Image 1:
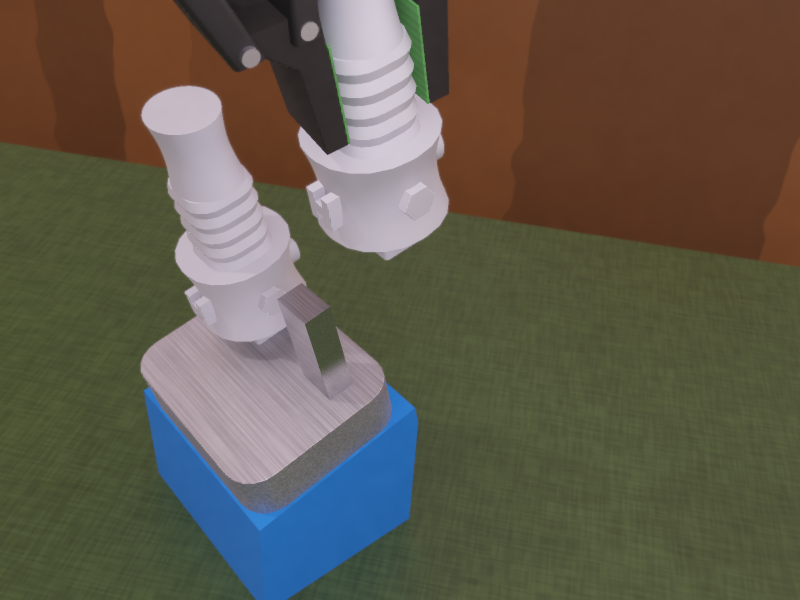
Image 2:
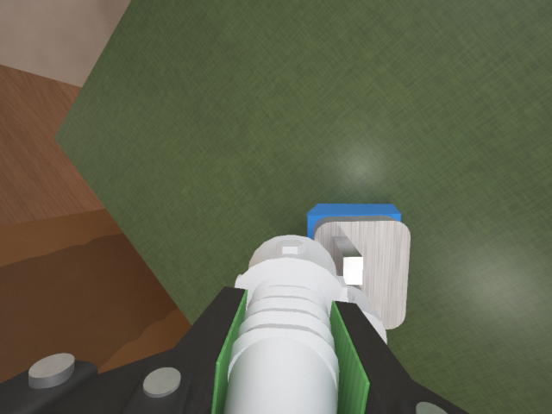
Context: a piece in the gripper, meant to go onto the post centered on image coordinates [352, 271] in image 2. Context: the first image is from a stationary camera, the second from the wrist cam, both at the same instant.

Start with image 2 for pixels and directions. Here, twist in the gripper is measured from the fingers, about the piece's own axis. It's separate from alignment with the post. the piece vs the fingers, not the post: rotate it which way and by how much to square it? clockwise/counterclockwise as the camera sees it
clockwise, 7°
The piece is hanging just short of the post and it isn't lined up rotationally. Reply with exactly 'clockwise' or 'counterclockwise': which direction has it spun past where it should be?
clockwise
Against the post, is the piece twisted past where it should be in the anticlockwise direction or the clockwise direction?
clockwise
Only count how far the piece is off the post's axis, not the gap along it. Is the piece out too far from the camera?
No
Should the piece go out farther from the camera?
Yes
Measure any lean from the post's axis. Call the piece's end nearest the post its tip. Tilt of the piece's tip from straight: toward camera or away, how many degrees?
Away, 2°
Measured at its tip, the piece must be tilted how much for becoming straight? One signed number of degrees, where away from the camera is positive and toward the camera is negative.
-2°
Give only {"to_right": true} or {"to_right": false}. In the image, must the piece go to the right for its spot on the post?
{"to_right": true}
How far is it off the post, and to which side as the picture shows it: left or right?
30.0 mm to the left
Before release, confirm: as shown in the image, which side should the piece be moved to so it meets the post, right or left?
Right
